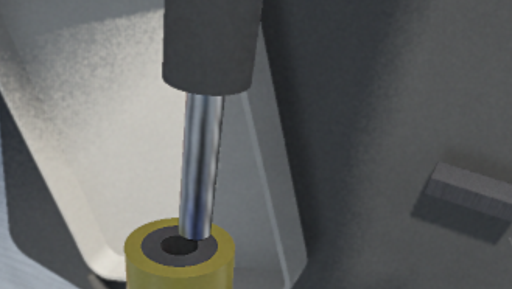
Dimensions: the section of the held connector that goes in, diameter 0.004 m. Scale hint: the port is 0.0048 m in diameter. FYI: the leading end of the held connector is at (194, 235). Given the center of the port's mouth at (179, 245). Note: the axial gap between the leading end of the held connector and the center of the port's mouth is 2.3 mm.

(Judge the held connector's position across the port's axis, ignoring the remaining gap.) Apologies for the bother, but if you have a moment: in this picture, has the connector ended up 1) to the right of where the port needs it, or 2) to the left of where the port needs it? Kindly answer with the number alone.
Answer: 1
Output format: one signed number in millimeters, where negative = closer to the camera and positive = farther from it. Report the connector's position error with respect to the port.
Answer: -1.3
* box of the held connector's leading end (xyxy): [182, 229, 205, 241]
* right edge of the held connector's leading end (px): (205, 235)
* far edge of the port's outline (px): (179, 235)
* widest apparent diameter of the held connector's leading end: 23 px
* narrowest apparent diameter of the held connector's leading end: 12 px
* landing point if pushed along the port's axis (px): (193, 251)
